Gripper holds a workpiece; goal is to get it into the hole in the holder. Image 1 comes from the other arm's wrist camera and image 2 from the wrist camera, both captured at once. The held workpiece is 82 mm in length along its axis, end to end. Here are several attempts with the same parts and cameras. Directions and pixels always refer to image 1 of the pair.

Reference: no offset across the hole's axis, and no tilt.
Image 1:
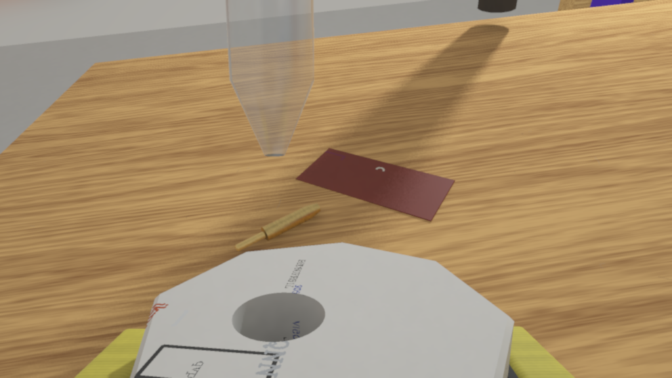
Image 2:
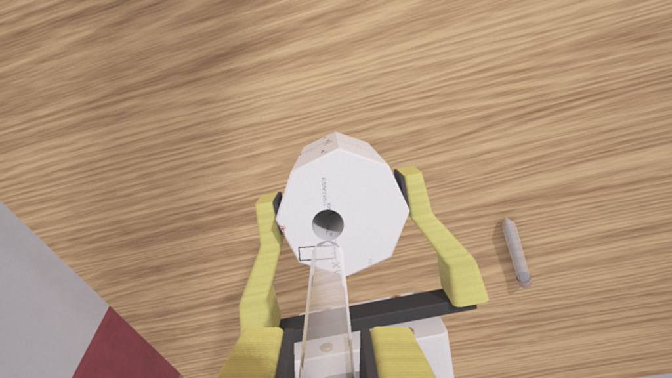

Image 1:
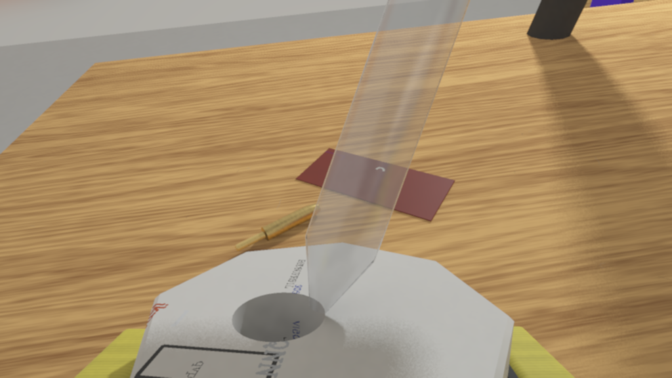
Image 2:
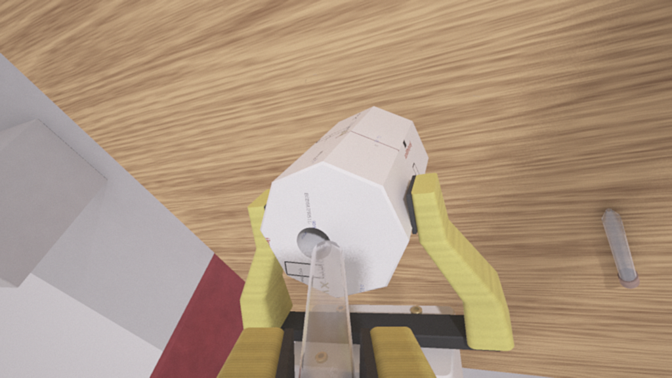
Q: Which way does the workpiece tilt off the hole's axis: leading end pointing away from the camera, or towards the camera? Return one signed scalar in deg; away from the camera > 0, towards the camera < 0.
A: -7

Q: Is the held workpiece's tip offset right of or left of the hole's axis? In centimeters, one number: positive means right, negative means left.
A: 0.51

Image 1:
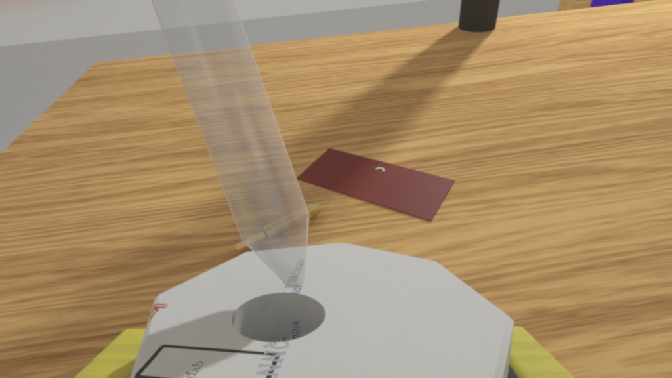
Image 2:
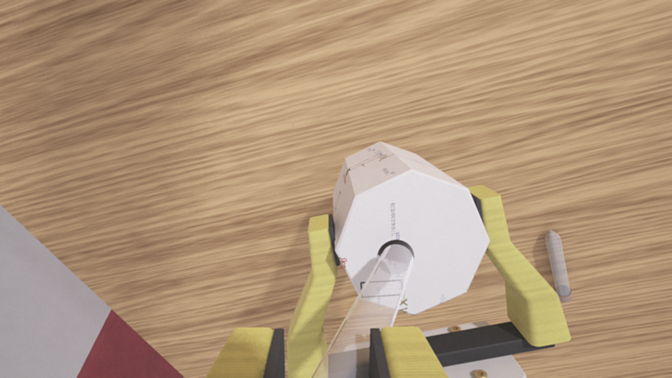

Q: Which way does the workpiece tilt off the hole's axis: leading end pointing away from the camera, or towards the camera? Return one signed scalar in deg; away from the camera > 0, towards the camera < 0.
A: -7

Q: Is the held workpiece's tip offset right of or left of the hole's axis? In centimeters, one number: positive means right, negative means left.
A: 0.24
